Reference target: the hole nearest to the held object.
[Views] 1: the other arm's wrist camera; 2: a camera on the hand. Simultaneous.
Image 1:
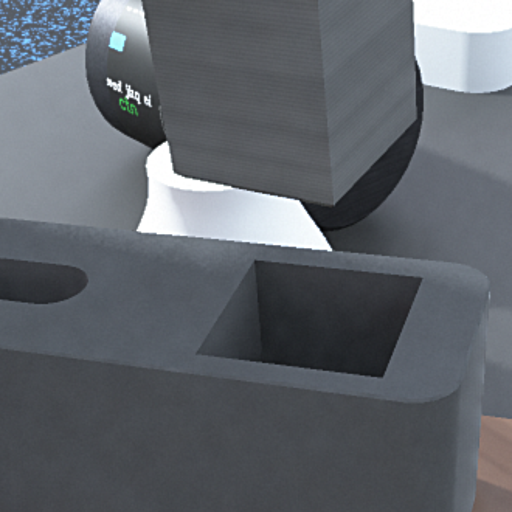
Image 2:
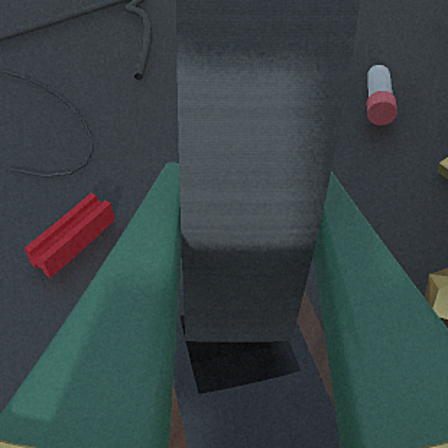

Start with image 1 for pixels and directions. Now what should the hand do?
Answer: Tilt the held object's rear end 2.7° right and 3.0° away from the camera, pivoting on its leading end. Twist it 13.1° counterclockwise, as seen from its rear end. Shift the held object 1.5 mm right. Then push it straight in.
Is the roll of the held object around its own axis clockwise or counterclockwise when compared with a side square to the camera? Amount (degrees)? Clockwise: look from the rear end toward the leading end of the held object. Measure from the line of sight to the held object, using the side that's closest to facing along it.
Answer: Clockwise, 31.9°
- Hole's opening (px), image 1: [313, 314]
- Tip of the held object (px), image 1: [297, 152]
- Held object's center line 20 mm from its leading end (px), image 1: [284, 27]
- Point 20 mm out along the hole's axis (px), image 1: [309, 209]
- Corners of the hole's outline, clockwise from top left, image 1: [254, 260], [423, 277], [382, 378], [195, 354]
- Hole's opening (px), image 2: [237, 343]
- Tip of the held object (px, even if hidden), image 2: [237, 303]
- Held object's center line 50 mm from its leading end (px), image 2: [247, 193]
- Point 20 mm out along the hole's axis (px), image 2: [236, 315]
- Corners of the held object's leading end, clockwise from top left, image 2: [193, 268], [279, 268], [286, 339], [190, 339]
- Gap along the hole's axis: 29.8 mm
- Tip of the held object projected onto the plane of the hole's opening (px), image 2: [239, 347]
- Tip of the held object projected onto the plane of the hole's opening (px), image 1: [305, 314]
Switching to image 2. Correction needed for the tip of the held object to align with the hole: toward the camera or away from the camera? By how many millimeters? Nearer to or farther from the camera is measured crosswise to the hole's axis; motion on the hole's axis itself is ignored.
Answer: Away, 1.4 mm
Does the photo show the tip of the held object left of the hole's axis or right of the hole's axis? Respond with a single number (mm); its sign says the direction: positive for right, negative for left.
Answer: +0.6
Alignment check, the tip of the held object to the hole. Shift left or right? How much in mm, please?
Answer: Left, 0.6 mm
